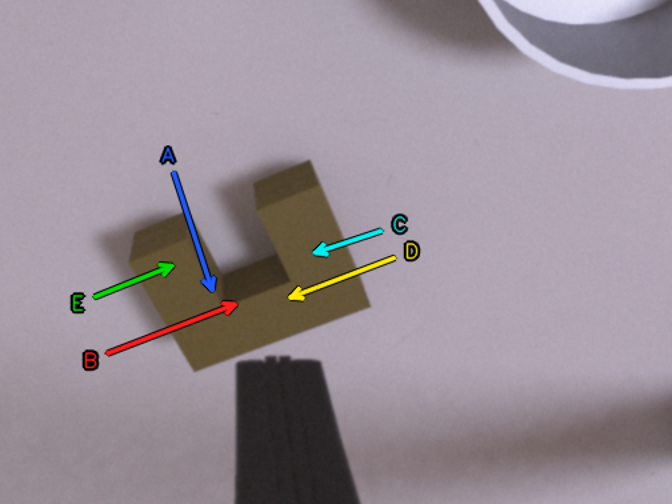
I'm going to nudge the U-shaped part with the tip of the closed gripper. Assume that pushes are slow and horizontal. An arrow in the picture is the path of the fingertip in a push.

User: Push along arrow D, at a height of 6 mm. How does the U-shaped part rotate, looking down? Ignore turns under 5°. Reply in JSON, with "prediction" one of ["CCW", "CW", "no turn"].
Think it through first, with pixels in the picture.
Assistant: The push goes from (394, 258) to (291, 297).
In the picture, it goes mostly left.
The center of mass is at (253, 275). Projected to the push's height, it's at (252, 267).
The push's line passes below the center of mass.
Pushing left, below the center of mass, turns it clockwise.
Answer: {"prediction": "CW"}
